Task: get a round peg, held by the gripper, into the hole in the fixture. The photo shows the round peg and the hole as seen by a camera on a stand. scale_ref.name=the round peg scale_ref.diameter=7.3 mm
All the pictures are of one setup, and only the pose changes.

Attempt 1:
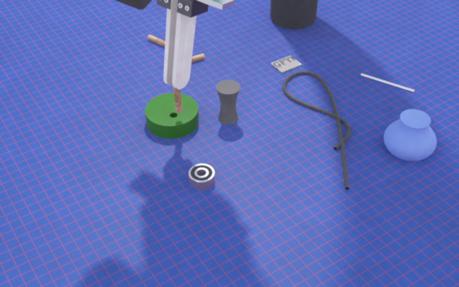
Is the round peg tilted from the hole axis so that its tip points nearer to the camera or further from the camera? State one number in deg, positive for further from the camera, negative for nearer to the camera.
+7

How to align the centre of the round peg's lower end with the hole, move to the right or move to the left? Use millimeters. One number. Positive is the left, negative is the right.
+6.2

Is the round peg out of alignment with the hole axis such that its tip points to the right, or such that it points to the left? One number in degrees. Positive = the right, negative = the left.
+1

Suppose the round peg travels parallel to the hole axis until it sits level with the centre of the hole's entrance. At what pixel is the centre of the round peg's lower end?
[179, 118]

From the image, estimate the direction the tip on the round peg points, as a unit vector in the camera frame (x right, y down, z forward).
[0.01, 0.65, 0.76]

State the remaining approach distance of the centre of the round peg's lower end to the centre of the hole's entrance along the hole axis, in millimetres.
11.7 mm

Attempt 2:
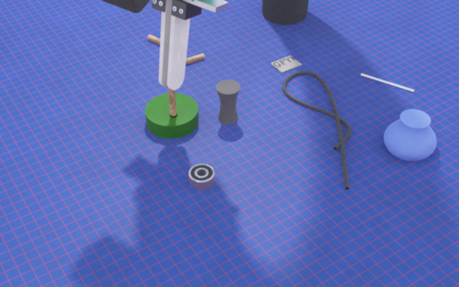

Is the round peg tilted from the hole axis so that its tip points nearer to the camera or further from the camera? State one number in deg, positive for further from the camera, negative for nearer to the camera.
0

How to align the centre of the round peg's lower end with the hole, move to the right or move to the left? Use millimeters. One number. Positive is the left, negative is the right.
0.0

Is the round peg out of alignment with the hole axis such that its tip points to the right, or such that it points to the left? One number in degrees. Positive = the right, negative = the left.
0

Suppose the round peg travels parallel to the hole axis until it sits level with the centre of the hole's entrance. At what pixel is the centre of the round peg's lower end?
[173, 114]

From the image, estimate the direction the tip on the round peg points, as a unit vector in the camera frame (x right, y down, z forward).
[0.00, 0.74, 0.67]

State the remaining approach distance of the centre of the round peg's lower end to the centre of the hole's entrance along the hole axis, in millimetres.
1.3 mm

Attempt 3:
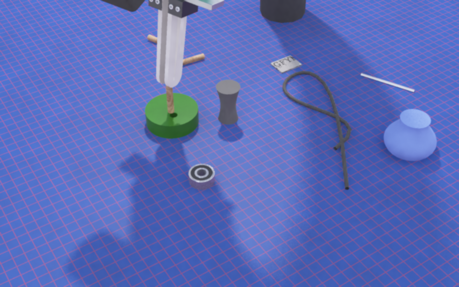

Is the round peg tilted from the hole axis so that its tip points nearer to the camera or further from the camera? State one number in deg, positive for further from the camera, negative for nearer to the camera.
0

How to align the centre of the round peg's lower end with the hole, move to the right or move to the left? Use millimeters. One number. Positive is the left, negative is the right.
-2.4

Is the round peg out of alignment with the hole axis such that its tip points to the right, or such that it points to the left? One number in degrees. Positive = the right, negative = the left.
0

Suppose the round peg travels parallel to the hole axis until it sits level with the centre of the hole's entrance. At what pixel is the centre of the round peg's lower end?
[171, 111]

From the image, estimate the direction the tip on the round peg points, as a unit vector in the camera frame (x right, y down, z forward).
[0.00, 0.74, 0.67]

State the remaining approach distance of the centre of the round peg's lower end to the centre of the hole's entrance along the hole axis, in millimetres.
0.9 mm

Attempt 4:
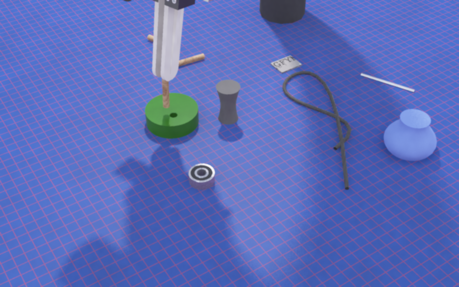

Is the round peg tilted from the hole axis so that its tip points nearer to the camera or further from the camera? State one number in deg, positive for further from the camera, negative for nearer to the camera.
-2

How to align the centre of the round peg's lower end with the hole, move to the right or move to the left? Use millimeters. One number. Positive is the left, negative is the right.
-7.0

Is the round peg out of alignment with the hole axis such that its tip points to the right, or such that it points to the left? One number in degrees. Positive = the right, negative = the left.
-2

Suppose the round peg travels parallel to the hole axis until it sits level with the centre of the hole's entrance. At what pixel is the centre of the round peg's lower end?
[167, 113]

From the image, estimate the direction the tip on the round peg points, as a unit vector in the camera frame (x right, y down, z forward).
[-0.03, 0.77, 0.64]

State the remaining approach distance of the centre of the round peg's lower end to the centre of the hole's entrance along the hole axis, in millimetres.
10.0 mm

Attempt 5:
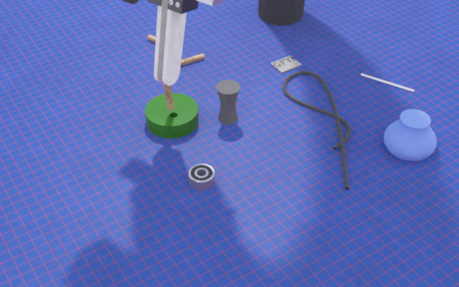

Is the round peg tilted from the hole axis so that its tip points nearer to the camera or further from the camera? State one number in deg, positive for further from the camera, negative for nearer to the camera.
+4

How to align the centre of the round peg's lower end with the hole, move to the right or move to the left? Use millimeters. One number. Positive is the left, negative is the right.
-2.2

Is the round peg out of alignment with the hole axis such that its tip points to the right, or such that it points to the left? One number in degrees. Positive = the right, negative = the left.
+4

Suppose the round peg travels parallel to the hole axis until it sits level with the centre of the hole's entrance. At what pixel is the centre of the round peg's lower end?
[171, 113]

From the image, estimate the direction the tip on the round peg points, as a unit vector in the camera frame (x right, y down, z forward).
[0.06, 0.69, 0.72]

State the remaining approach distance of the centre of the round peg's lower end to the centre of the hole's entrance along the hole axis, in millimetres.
7.6 mm

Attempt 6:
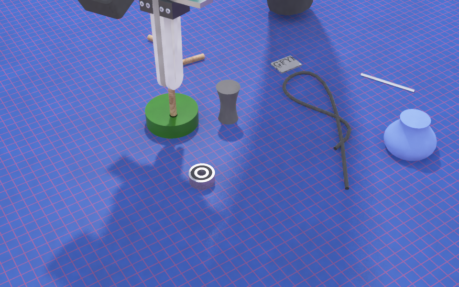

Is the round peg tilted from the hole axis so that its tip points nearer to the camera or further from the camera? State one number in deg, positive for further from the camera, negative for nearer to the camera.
-1

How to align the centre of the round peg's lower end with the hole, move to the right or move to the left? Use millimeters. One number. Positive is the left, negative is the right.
+0.1

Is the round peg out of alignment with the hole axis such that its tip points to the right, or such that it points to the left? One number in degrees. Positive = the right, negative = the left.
0

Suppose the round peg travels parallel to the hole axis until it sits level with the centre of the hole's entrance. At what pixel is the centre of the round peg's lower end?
[173, 114]

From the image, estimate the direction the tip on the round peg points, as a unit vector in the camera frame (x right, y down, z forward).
[0.01, 0.75, 0.66]

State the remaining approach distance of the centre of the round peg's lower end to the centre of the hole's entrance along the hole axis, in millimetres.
1.2 mm

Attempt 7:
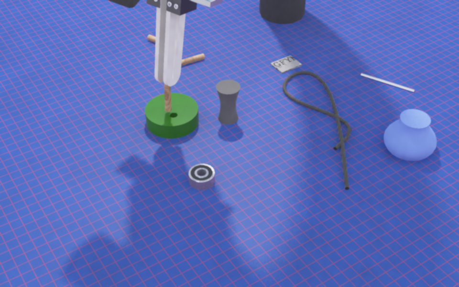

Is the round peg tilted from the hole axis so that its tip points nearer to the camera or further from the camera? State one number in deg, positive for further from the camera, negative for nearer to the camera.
+1

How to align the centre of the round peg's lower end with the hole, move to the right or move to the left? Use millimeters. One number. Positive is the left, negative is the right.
-5.3

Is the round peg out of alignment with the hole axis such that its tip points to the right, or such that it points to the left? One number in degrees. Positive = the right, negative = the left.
-2

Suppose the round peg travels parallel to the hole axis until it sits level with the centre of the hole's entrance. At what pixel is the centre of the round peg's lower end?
[168, 112]

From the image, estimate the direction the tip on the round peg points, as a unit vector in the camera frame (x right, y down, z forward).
[-0.04, 0.73, 0.68]

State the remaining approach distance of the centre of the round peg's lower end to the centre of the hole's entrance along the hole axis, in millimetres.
4.4 mm
